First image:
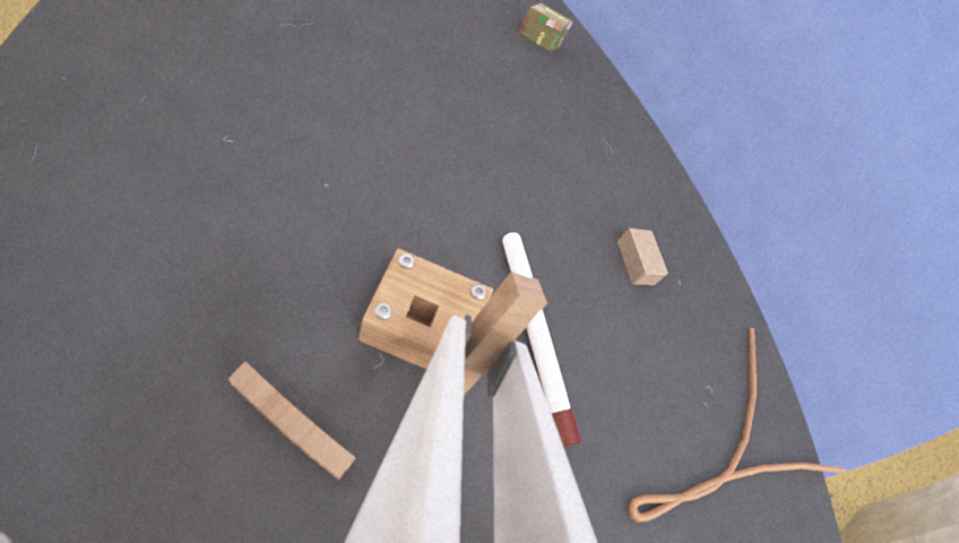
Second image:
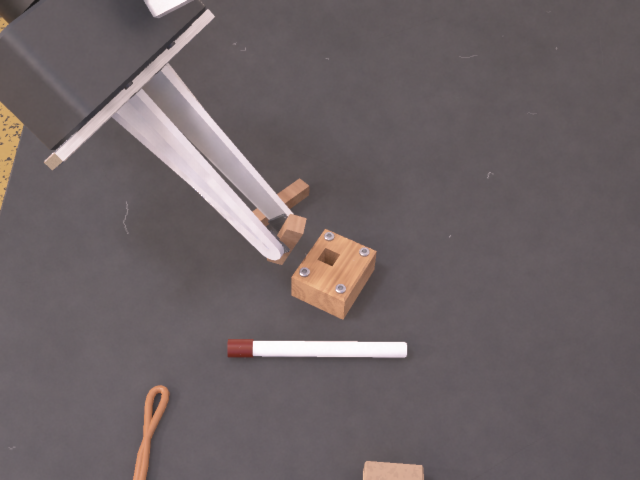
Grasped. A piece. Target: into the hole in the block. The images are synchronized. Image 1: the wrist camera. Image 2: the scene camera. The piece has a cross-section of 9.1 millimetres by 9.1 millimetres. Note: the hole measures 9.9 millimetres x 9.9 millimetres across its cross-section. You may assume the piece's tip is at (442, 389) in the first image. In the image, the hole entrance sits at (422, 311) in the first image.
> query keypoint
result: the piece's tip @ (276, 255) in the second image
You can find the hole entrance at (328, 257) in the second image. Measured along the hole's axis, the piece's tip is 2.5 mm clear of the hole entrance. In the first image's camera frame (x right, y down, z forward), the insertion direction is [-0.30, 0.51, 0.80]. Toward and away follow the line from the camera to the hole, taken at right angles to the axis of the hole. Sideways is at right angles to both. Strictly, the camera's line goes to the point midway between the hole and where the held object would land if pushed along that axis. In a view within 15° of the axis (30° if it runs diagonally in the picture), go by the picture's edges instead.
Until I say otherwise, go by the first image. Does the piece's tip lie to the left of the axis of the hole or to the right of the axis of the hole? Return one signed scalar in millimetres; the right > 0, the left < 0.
19.7
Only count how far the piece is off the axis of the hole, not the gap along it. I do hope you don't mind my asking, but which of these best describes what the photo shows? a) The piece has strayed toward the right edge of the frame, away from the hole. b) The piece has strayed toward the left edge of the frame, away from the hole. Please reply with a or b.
a
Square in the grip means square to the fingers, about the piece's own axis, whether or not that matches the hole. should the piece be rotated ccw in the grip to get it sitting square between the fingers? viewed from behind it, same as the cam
no
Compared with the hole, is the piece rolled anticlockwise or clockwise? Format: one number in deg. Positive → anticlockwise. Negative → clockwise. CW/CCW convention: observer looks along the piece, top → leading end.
20
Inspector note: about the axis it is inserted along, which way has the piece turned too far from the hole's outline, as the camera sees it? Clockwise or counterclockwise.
counterclockwise
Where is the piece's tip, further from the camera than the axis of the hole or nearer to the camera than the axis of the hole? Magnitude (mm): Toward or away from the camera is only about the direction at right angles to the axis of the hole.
23.3 mm nearer
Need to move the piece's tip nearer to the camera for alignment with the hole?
no
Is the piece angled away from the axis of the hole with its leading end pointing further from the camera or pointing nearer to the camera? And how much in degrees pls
21° nearer
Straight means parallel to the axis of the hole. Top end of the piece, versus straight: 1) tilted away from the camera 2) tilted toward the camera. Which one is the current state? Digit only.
1
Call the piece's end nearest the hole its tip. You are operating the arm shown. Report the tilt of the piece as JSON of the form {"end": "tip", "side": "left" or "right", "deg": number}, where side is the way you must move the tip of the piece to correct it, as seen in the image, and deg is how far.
{"end": "tip", "side": "right", "deg": 5}
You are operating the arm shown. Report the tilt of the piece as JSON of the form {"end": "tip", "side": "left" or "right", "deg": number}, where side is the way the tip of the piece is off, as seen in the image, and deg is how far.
{"end": "tip", "side": "left", "deg": 5}
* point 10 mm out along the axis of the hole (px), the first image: (428, 298)
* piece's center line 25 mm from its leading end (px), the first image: (480, 345)
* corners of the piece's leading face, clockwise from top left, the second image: (270, 246), (285, 250), (282, 265), (266, 260)
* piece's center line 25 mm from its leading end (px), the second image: (285, 240)
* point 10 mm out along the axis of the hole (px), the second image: (329, 246)
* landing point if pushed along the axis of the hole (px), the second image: (276, 258)
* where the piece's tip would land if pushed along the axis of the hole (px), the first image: (441, 391)
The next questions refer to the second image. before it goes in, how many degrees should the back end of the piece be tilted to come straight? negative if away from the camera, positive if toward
-17°
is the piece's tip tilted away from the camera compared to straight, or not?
yes
